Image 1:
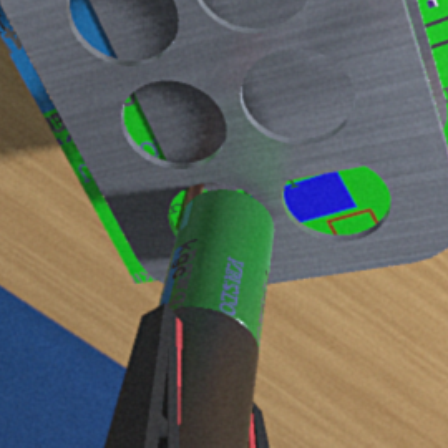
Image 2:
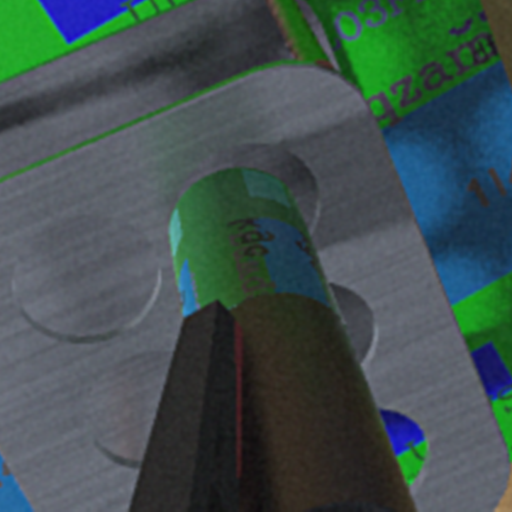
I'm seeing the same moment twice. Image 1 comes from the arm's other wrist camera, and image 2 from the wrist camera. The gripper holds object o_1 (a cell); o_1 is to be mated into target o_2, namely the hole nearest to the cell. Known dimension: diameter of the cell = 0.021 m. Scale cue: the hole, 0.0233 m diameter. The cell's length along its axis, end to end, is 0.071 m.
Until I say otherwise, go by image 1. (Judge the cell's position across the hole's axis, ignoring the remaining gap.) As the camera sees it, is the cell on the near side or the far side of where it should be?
the near side
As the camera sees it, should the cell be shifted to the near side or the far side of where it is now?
the far side
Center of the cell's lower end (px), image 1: (227, 224)
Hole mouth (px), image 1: (218, 222)
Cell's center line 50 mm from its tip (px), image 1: (189, 421)
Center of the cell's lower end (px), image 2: (235, 226)
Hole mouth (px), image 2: (248, 209)
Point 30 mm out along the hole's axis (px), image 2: (283, 323)
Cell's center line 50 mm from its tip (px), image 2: (297, 450)
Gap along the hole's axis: 2.0 mm
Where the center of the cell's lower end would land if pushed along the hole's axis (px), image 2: (233, 219)
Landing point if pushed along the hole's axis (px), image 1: (229, 218)
